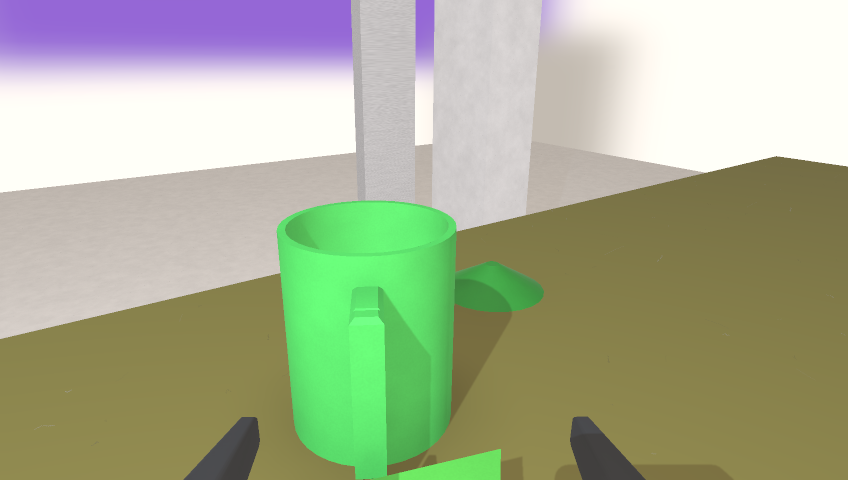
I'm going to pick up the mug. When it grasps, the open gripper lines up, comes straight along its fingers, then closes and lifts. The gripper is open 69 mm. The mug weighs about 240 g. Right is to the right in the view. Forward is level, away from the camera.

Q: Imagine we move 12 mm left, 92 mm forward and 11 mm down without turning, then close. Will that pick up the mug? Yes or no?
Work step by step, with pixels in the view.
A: Open fingertips: [300, 292] and [476, 292]
Their height above the table: 84 mm
Way in: clear.
The fingers overlap it by 30 mm from their tips.
Width at the pads: 15 mm
Once gripped, the pads press on it head-on.
Weight: about 240 g
Center of mass: [371, 341]
The pads can hold that.
Answer: Yes

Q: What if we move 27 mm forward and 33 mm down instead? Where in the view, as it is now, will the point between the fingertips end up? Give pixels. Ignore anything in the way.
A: [416, 460]

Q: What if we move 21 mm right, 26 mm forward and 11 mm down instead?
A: [495, 399]

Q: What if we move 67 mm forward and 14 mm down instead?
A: [418, 332]
